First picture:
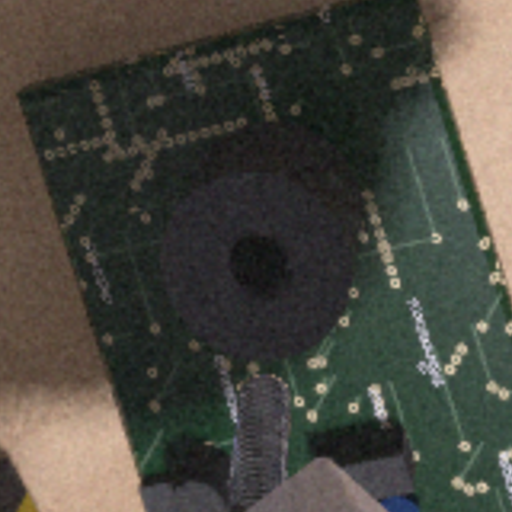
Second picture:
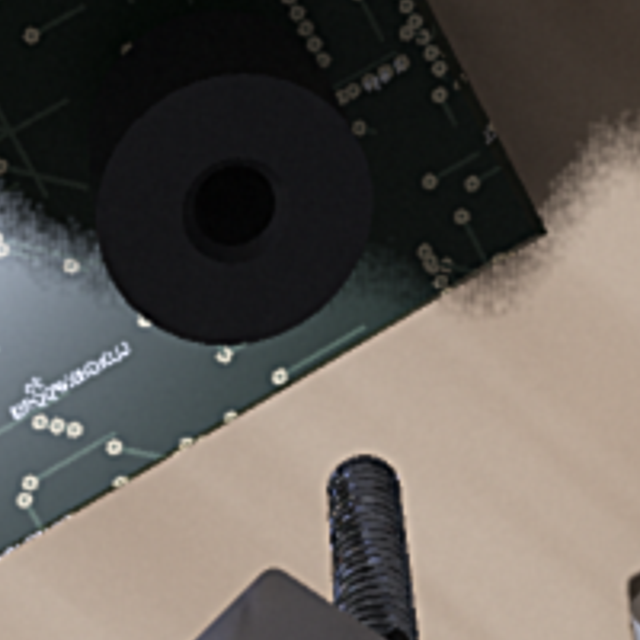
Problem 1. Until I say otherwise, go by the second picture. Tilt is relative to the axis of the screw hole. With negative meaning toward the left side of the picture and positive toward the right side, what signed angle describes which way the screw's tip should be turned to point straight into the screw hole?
-8°
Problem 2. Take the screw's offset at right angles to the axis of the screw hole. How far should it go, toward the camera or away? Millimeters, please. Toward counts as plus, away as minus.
+5.0 mm
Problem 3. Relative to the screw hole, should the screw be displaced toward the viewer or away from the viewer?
Toward the viewer
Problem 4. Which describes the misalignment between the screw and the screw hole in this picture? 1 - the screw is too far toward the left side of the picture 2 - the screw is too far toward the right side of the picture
2
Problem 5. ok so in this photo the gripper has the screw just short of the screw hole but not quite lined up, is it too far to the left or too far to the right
too far to the right
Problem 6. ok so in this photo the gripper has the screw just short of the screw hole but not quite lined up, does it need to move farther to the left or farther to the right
farther to the left
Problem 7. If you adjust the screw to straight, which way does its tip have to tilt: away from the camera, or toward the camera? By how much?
Away from the camera, 4 degrees
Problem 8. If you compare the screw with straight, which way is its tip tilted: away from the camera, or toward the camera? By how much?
Toward the camera, 4 degrees
